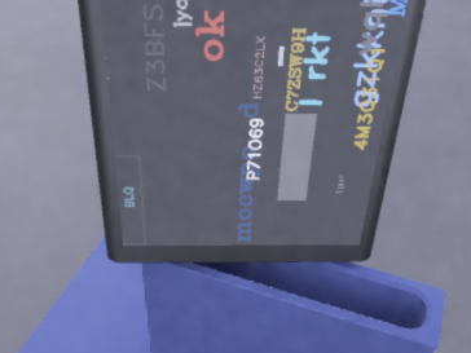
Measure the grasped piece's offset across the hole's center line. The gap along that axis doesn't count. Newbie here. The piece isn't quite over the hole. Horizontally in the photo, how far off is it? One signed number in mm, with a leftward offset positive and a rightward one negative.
+13 mm

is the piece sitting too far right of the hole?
no

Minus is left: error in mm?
-13 mm

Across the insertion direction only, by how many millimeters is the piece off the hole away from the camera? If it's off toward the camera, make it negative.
+1 mm

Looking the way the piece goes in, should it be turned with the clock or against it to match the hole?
With it

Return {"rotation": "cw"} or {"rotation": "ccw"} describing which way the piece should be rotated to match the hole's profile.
{"rotation": "cw"}

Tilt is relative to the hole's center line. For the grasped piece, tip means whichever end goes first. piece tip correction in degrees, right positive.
-4

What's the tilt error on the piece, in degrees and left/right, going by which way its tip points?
4° right

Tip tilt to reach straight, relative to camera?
16° away from the camera.

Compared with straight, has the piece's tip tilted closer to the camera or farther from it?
Closer to the camera.
